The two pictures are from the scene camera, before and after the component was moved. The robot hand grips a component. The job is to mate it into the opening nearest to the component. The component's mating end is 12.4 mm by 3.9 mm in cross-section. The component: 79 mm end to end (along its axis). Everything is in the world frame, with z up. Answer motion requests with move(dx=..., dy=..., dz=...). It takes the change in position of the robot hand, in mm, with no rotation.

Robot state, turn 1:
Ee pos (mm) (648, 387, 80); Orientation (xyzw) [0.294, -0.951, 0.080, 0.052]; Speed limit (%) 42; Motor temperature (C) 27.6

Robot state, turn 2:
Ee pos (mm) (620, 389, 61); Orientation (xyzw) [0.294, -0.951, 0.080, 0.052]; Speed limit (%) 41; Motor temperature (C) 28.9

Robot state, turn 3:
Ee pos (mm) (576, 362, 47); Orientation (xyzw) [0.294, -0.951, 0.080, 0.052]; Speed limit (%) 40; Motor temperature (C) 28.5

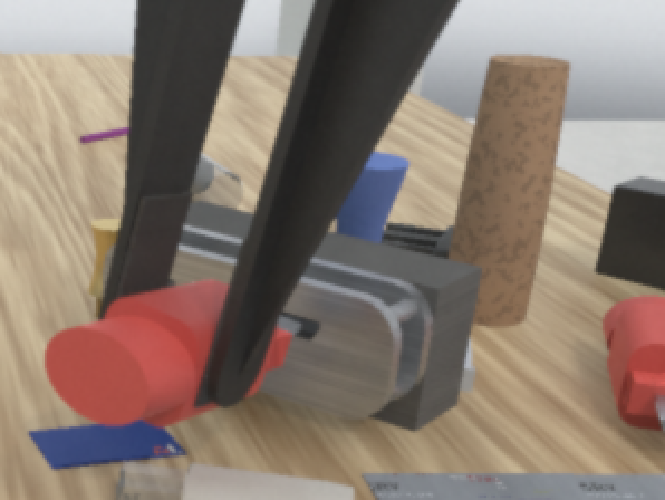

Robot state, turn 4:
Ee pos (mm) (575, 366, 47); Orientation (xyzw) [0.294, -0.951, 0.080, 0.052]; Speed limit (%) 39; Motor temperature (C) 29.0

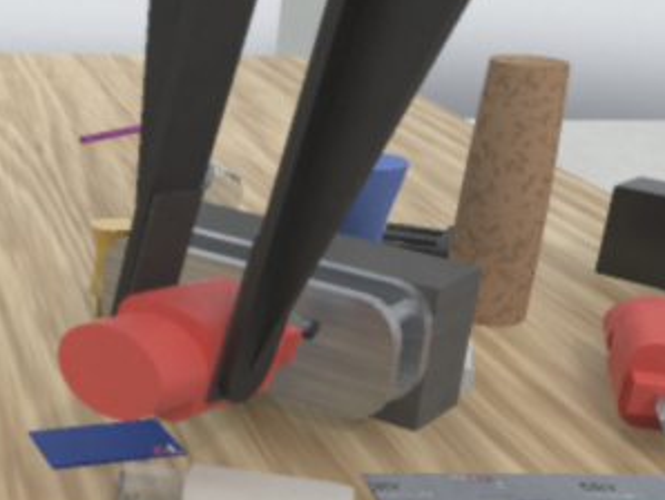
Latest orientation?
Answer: [0.294, -0.951, 0.080, 0.052]
